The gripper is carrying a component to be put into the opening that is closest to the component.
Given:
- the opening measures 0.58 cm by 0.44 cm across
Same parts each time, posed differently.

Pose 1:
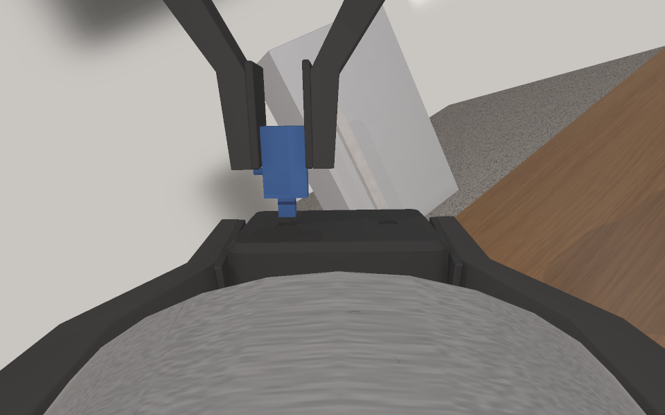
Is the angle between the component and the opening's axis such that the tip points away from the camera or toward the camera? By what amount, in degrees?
0.0°

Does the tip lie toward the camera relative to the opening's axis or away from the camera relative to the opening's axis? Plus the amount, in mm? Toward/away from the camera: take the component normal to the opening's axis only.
0 mm

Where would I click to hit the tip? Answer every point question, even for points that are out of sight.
(287, 215)

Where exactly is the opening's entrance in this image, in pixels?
(288, 223)

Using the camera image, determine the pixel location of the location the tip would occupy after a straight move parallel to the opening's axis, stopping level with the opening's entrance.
(288, 223)

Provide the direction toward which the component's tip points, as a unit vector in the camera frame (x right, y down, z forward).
[0.02, 0.97, 0.25]

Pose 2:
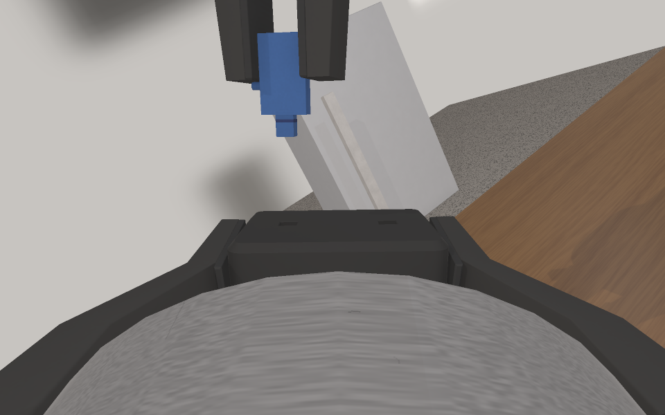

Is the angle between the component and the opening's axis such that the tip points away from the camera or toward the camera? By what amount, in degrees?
away, 0.1°

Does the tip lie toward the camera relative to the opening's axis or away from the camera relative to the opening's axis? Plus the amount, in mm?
toward, 2 mm

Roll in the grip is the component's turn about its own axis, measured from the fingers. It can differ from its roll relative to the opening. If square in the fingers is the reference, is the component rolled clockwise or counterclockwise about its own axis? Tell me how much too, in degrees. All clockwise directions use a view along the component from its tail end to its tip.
counterclockwise, 6.7°

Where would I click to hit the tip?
(286, 136)

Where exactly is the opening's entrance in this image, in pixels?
(288, 223)

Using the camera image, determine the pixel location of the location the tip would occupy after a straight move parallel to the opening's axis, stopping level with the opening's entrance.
(291, 225)

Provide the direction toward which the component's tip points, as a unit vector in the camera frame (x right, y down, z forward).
[0.00, 0.97, 0.25]

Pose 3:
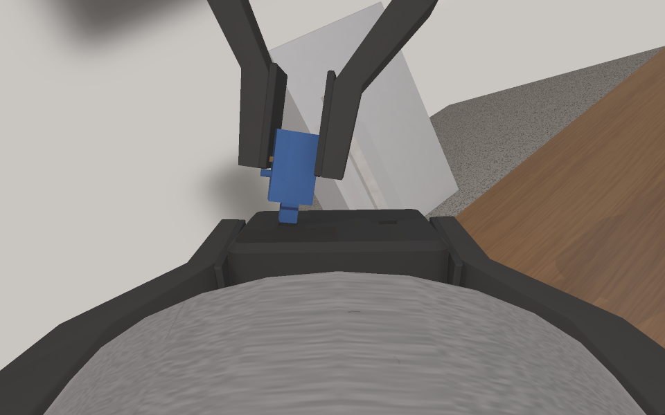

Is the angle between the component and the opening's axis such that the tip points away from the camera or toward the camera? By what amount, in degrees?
toward, 4.5°

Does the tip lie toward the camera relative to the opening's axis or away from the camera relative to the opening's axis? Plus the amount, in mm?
toward, 2 mm

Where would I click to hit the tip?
(287, 221)

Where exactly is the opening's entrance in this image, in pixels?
(288, 223)

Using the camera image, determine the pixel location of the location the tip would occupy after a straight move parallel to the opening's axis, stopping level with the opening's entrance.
(287, 225)

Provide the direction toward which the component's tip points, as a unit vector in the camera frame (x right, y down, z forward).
[-0.14, 0.98, 0.15]

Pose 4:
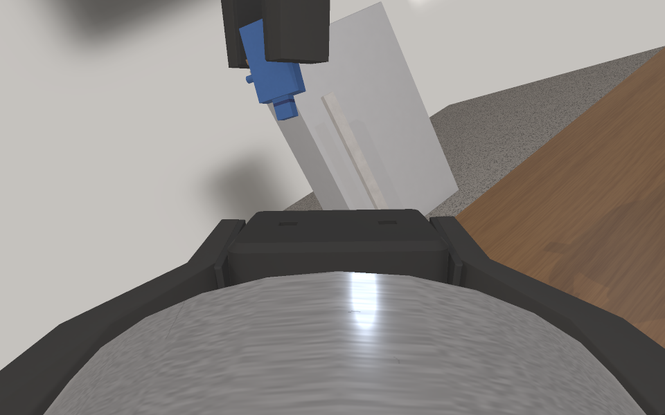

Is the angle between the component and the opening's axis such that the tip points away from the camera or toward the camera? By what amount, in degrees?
toward, 7.5°

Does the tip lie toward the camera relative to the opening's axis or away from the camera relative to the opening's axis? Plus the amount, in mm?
away, 1 mm

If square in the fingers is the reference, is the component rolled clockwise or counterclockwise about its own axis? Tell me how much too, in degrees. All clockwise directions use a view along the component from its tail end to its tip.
counterclockwise, 31.7°

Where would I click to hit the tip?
(288, 118)

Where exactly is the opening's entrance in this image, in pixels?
(288, 223)

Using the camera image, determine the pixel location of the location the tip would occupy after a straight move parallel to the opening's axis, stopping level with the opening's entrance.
(292, 222)

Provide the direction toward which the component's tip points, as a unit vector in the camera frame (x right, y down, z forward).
[0.25, 0.96, 0.14]
